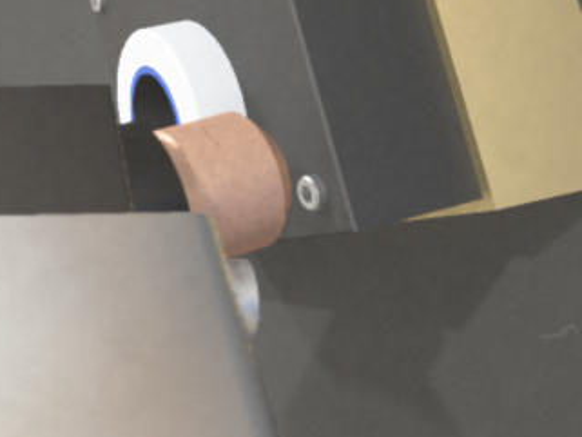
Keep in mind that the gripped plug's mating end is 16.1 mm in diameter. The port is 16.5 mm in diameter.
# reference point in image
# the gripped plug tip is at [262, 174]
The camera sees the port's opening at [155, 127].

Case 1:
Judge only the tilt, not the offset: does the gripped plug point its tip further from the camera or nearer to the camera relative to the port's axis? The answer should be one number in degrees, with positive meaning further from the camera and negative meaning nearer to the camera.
0

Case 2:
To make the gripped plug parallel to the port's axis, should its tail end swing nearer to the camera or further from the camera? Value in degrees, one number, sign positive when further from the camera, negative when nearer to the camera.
0

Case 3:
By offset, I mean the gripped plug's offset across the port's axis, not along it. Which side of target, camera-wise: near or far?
Near.

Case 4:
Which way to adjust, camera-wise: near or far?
Far.

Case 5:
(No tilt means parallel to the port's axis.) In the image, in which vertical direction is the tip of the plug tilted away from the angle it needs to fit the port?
Up

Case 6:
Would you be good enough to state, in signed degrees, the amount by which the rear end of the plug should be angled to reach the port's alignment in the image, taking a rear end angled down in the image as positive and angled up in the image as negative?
-2°

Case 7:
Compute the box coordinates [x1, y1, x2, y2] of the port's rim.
[132, 73, 180, 180]

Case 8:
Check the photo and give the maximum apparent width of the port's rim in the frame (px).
110

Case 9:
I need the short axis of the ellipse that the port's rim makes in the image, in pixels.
42

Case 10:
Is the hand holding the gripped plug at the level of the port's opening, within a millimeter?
yes

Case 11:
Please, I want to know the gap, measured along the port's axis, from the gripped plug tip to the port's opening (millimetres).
0.3

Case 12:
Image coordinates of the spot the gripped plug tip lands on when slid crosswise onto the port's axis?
[153, 127]

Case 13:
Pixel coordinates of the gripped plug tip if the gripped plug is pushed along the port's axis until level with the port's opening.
[265, 173]
